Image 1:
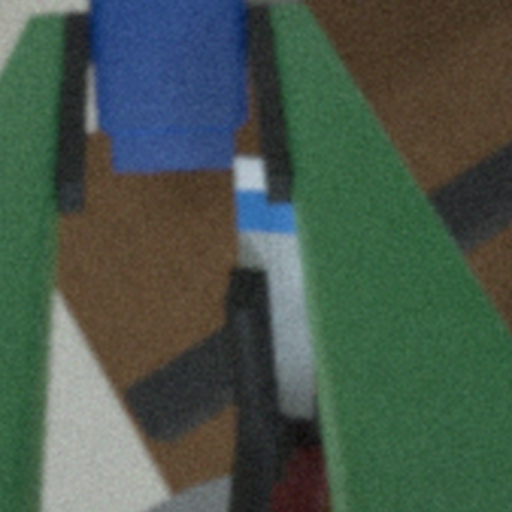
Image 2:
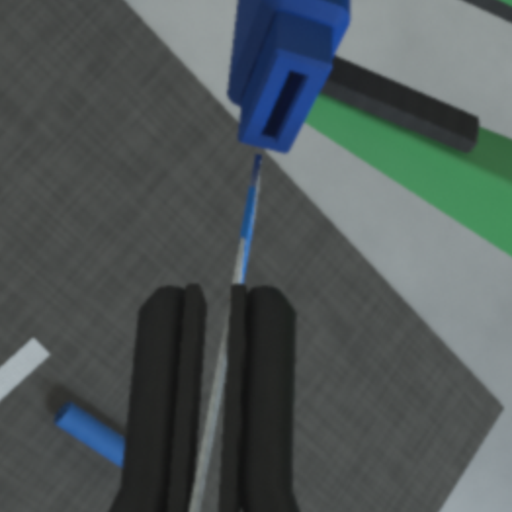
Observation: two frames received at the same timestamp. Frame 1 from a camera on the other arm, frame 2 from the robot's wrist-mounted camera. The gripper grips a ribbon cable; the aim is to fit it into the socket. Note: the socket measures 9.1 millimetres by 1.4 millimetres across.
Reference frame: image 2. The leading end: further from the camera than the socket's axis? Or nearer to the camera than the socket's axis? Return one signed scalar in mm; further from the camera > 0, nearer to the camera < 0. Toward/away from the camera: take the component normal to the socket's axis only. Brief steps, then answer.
Image 2: leading end at (256, 179), socket at (281, 108)
Image 1: leading end at (273, 159), socket at (173, 158)
Let g be the gap along the axis, d the offset away from image 2's camera, and s the offset to the right in image 2
s ≈ -1.9 mm
In image 2 it looks 7.4 mm out along the axis: 0.74 g + 0.67 d + 0.01 s = 7.4
In image 1 it looks 10.8 mm across the axis (right is positive): 0.97 d - 0.24 s = 10.8
Solving: g = 0.4 mm, d = 10.7 mm
Answer: 10.7
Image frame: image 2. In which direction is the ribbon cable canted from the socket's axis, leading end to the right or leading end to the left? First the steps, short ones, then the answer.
Leading end at (256, 179)
30 mm back along its center line: (205, 456)
If it were straight, that would be at (232, 457)
The difference has a component of 27.4 px to the left
At about 11.73 px/mm, that's 27.4 / 11.73 = 2.3 mm
Its back end leans asin(2.3 / 30) = 4° that way, so its leading end points to the right
Answer: Right
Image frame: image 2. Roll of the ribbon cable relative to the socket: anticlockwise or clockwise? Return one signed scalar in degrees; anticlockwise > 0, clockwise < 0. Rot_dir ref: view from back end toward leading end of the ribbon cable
13
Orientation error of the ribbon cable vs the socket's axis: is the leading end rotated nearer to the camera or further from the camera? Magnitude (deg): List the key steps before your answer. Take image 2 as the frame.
If it were straight, the ribbon cable would be seen about 52° from end-on
It's seen about 53° from end-on
Its back end leans 53 - 52 = 1° further from the camera, so its leading end points nearer to the camera
Answer: Nearer, 1°
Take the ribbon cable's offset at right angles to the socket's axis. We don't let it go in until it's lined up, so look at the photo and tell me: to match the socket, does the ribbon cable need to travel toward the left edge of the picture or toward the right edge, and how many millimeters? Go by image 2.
Toward the right edge, 1.9 mm
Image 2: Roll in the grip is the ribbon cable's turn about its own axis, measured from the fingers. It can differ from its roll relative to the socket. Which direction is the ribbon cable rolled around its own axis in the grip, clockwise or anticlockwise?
Clockwise
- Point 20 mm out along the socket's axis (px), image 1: (179, 305)
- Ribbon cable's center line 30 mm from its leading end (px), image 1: (278, 361)
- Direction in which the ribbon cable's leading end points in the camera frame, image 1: [-0.05, -0.85, -0.52]
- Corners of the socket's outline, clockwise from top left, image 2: (289, 72), (305, 77), (274, 140), (260, 136)
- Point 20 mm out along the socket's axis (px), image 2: (268, 294)
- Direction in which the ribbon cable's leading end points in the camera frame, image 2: [0.10, -0.87, 0.49]
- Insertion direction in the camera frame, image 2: [0.02, -0.87, 0.49]
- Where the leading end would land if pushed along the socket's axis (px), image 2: (256, 178)
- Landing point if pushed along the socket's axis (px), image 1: (273, 157)
